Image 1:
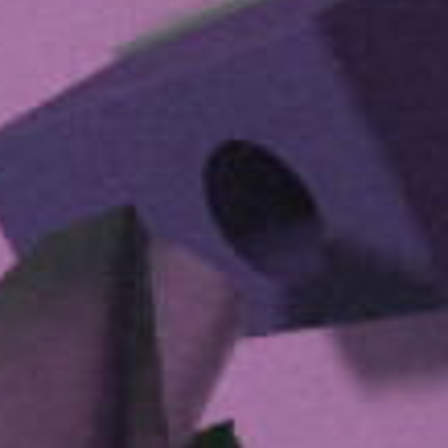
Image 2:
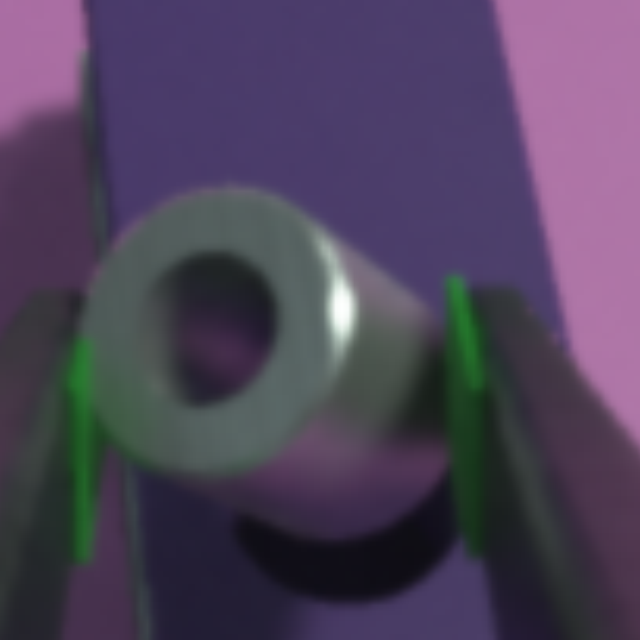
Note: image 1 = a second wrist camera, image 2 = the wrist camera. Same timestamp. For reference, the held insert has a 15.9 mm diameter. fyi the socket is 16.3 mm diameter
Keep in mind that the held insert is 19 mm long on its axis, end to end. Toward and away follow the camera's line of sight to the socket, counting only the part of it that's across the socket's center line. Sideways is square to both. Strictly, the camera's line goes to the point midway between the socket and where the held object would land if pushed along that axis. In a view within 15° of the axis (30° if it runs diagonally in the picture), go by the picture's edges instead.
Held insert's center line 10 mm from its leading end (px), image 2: (272, 366)
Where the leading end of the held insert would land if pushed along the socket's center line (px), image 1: (267, 220)
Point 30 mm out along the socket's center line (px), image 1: (41, 368)
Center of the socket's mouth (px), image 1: (263, 212)
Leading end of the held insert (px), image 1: (170, 289)
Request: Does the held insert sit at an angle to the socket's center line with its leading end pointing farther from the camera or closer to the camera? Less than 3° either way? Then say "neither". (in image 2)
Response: Farther
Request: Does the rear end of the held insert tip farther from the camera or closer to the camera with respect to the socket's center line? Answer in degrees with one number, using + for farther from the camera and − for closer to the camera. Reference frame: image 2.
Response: -10
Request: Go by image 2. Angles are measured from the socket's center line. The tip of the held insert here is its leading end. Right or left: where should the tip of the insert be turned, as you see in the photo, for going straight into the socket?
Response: left
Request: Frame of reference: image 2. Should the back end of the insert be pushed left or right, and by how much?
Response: Right, 22°
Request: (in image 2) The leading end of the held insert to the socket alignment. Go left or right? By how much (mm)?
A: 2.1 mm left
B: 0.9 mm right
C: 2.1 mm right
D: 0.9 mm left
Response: B
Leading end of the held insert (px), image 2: (337, 404)
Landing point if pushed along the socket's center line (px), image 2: (333, 483)
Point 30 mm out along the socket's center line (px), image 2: (360, 292)
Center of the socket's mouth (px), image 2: (346, 481)
